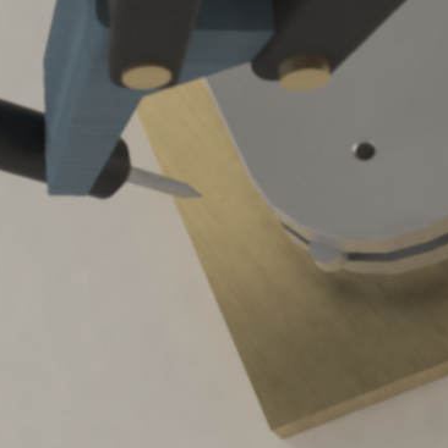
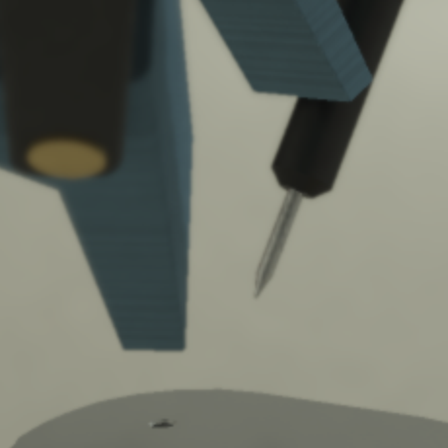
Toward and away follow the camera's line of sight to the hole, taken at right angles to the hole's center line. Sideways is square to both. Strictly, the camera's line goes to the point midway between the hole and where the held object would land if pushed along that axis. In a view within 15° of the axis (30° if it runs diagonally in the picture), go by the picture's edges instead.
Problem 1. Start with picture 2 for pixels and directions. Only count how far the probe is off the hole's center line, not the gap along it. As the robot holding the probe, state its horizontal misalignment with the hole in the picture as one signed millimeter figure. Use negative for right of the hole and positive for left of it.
-13 mm
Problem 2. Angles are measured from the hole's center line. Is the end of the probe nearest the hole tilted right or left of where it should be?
left
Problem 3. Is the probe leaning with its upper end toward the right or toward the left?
Its upper end is leaning toward the right.
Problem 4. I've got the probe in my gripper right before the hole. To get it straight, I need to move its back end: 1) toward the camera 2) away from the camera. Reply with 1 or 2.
1
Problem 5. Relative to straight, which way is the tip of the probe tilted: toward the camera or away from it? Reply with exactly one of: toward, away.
toward
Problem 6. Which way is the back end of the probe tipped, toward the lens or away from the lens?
Away from the lens
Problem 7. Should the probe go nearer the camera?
Yes
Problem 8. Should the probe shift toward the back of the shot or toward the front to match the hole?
Toward the front
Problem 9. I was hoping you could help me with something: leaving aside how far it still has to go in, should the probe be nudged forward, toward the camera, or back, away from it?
forward
